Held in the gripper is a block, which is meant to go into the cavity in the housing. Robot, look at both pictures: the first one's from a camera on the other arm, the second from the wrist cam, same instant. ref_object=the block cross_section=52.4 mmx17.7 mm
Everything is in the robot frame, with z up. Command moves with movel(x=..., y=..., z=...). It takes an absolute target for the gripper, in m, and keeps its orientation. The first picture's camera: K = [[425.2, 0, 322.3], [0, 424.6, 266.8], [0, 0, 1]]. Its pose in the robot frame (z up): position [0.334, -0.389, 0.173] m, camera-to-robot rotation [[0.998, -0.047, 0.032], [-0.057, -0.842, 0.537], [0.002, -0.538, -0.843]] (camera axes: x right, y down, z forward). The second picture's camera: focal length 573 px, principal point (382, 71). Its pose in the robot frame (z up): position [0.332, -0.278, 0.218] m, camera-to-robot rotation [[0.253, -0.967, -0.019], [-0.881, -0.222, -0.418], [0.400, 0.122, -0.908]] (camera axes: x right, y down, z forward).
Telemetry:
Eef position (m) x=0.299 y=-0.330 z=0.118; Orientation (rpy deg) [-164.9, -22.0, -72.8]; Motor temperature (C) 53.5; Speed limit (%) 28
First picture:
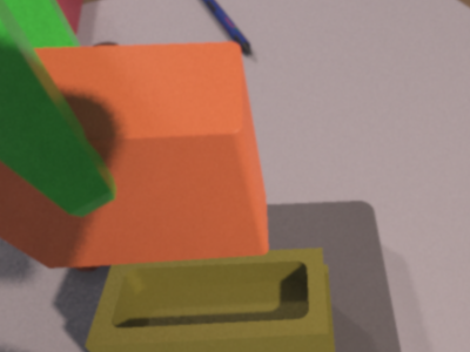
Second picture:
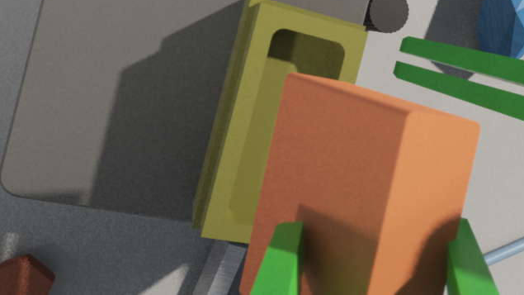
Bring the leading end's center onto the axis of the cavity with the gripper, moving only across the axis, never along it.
movel(x=0.306, y=-0.330, z=0.118)
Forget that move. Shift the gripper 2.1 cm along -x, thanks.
movel(x=0.278, y=-0.330, z=0.118)
